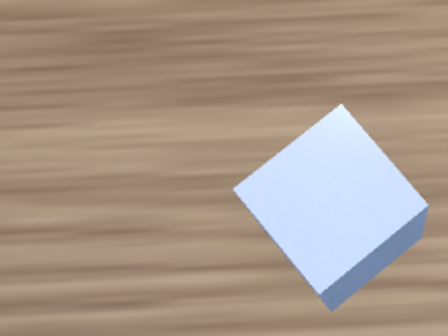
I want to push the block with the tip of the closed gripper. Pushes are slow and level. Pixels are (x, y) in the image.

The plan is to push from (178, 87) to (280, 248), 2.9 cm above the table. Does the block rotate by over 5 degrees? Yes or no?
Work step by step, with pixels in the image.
In the image, it goes mostly down.
The center of mass is at (336, 215). Projected to the push's height, it's at (334, 209).
The push's line passes left of the center of mass.
Pushing down, left of the center of mass, turns it counterclockwise.
Answer: Yes
